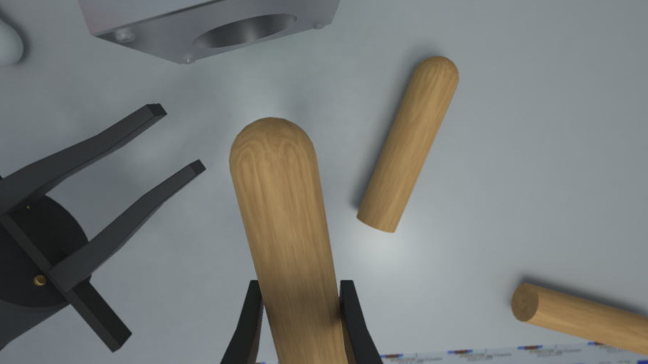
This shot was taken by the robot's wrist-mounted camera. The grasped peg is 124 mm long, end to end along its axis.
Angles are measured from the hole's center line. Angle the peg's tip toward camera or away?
away

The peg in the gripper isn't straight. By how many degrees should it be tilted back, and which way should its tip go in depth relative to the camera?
8.5°, tip away from the camera

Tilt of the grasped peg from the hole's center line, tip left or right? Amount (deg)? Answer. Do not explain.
right, 3.4 deg

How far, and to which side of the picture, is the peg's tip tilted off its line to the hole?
3.4° to the right

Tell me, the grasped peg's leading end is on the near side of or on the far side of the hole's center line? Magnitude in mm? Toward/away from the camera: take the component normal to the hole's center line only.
near side, 0.8 mm

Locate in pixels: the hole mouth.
(245, 32)

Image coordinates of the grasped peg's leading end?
(264, 119)

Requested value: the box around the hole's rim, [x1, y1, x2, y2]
[192, 13, 296, 48]

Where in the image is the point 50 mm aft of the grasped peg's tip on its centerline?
(290, 247)

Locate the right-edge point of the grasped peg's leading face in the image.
(273, 117)

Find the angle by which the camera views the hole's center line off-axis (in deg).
78.9 deg

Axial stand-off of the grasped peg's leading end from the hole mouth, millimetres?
27.7 mm

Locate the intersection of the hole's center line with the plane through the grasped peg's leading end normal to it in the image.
(268, 118)

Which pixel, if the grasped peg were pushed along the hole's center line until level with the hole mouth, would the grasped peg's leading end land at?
(241, 32)
